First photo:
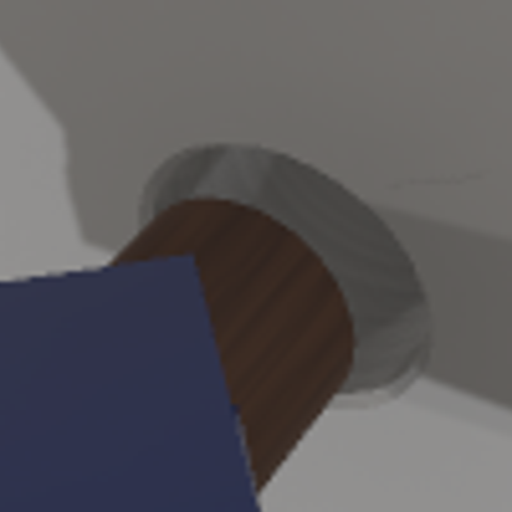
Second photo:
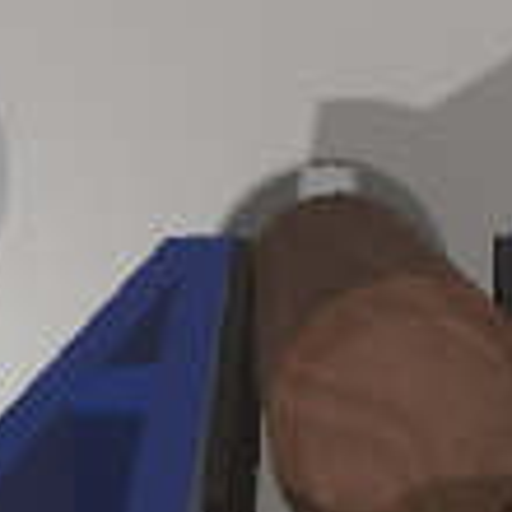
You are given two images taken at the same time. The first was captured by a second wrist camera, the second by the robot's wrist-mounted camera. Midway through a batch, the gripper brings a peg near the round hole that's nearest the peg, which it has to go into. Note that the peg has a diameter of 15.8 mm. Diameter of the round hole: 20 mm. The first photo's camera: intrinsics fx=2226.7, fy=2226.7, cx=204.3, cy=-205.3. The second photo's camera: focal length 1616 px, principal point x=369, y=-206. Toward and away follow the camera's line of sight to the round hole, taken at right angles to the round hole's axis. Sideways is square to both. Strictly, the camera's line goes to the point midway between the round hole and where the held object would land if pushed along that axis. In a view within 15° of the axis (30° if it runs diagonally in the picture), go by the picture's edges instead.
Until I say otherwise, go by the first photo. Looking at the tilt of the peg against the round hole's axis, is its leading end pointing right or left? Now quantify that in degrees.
right, 3°
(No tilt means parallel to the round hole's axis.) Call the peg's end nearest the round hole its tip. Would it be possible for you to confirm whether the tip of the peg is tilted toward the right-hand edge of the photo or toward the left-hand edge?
It is tilted toward the right-hand edge.
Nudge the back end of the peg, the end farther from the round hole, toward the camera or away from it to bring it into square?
Away from it
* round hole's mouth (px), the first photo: x=280, y=279
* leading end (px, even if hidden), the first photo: x=255, y=291
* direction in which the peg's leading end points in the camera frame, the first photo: [0.50, -0.37, 0.78]
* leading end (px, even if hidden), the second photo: x=336, y=285
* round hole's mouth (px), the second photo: x=327, y=286
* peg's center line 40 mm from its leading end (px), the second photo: x=394, y=392
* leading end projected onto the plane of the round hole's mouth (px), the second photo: x=337, y=281
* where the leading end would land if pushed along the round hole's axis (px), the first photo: x=273, y=267
